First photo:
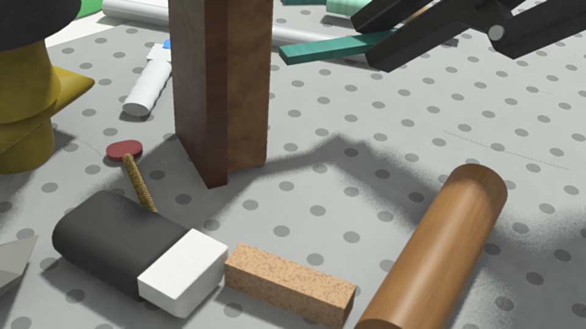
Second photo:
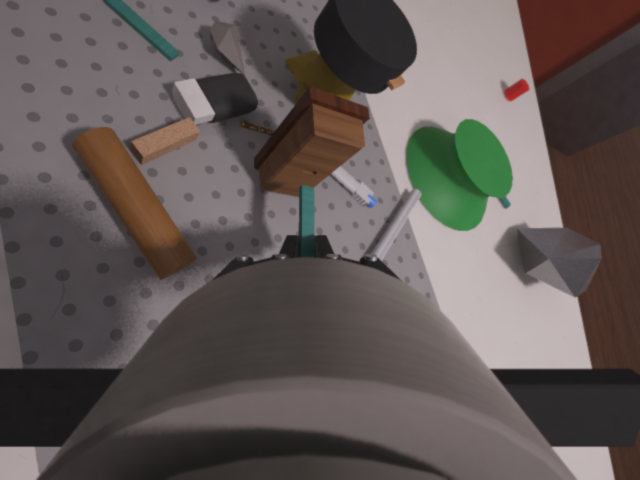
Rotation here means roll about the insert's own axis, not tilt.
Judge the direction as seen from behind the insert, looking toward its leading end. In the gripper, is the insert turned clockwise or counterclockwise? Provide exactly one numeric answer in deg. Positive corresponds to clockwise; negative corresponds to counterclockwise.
31

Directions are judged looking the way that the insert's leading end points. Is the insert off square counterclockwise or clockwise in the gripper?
Clockwise
